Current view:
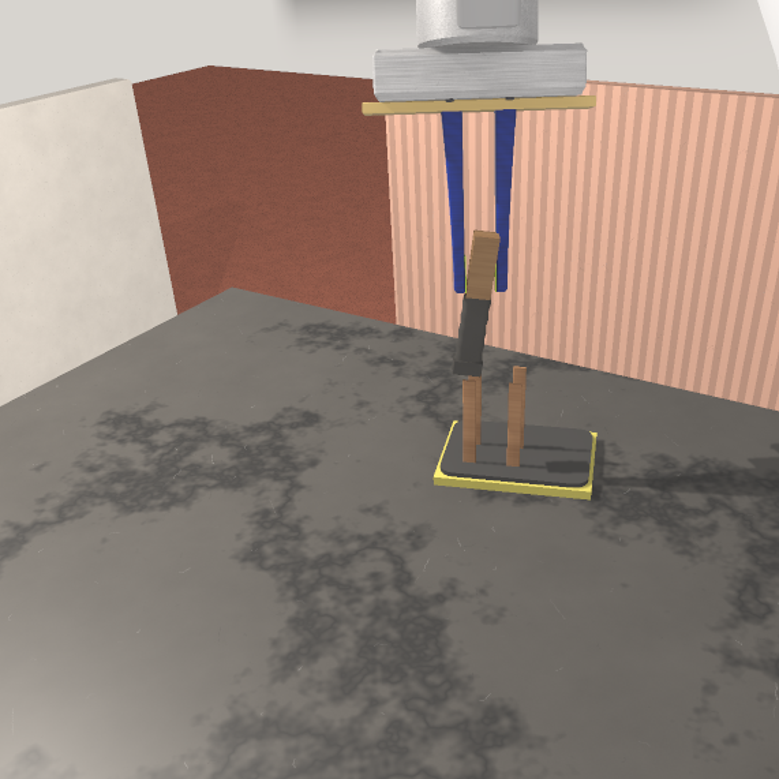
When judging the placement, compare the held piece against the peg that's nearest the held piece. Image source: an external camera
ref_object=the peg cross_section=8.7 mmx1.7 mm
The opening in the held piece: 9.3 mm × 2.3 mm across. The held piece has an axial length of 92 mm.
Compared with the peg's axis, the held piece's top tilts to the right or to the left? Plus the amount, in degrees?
right, 8°
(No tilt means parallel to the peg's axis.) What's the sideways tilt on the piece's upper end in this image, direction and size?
Right, 8°
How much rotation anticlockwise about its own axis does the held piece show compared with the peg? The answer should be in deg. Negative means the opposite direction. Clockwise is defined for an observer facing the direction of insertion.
13
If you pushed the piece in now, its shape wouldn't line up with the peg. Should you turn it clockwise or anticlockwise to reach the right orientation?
Turn it clockwise.
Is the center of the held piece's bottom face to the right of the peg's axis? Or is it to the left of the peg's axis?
left
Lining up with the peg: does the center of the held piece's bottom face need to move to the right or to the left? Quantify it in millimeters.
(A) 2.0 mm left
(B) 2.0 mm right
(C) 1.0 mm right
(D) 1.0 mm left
B
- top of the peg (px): [469, 380]
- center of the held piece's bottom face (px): [466, 371]
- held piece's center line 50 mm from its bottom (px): [477, 300]
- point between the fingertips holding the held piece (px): [480, 291]
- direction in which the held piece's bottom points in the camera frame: [-0.11, 0.84, 0.53]
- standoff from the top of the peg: 5.3 mm
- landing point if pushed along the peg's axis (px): [466, 378]
